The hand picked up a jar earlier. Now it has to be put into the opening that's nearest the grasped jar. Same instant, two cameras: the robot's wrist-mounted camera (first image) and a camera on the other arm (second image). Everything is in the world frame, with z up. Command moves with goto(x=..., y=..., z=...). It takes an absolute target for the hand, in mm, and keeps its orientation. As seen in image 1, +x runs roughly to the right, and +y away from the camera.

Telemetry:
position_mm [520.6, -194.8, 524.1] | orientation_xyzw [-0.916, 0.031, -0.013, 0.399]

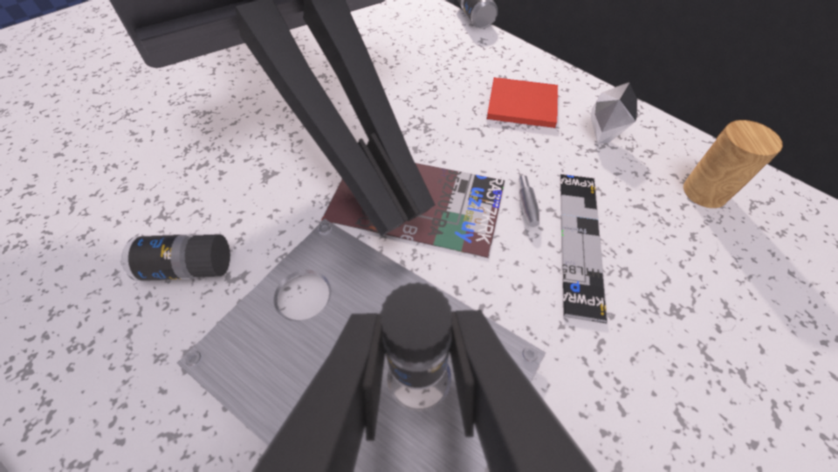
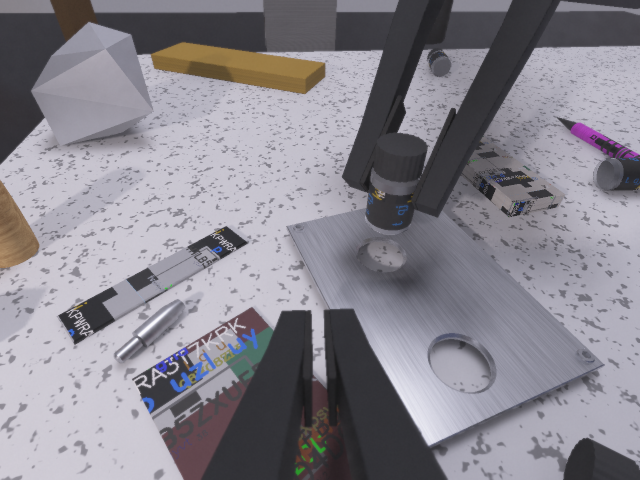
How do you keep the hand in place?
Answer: goto(x=520.6, y=-194.8, z=524.1)
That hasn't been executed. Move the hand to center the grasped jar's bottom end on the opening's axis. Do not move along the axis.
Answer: goto(x=521.0, y=-194.9, z=524.1)
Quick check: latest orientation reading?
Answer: [-0.916, 0.031, -0.013, 0.399]
